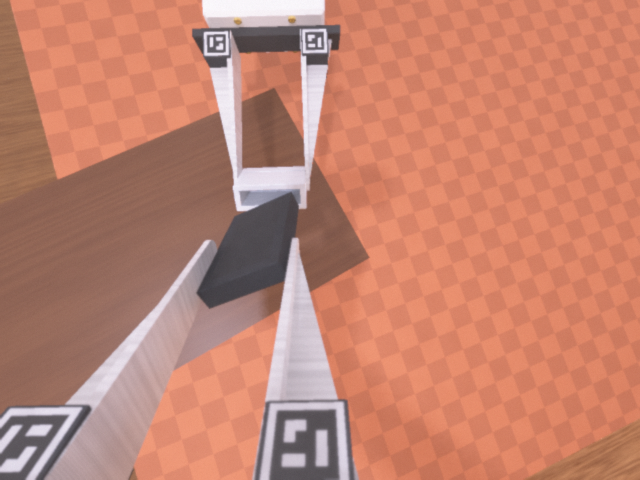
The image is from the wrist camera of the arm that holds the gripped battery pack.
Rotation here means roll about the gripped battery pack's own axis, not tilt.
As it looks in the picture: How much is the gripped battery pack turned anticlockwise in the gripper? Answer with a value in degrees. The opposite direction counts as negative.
23

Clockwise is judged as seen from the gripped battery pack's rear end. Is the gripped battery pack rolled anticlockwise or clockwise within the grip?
anticlockwise

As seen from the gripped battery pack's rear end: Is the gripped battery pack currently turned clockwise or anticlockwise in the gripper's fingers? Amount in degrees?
anticlockwise, 23°
